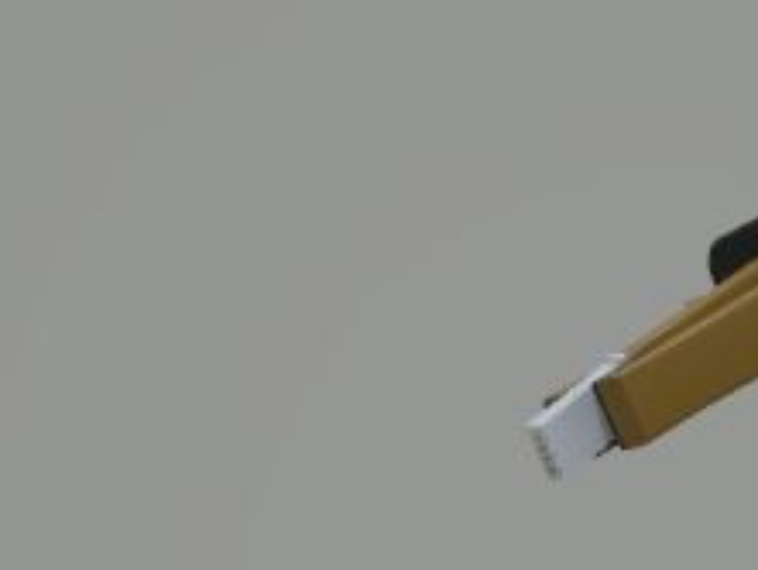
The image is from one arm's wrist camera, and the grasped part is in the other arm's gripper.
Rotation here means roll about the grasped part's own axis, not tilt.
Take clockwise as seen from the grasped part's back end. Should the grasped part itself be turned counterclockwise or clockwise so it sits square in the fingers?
Clockwise
